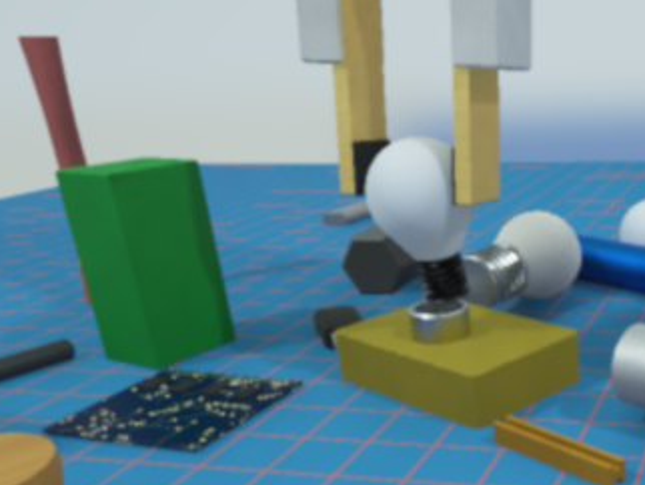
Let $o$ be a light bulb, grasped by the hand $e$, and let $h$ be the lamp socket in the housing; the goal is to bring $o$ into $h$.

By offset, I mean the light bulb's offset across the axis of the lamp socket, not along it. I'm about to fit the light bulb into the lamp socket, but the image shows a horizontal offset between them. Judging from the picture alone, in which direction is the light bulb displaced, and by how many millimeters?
Right, 4.0 mm.
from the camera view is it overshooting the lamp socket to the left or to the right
to the right
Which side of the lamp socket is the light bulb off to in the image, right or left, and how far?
Right, 4.0 mm
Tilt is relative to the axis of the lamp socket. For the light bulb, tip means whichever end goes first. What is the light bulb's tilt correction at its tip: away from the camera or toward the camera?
The tip needs 4° toward the camera.
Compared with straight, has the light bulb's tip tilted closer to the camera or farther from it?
Farther from the camera.
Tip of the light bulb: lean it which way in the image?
Left
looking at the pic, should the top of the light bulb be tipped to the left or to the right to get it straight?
right
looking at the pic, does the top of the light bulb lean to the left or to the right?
left
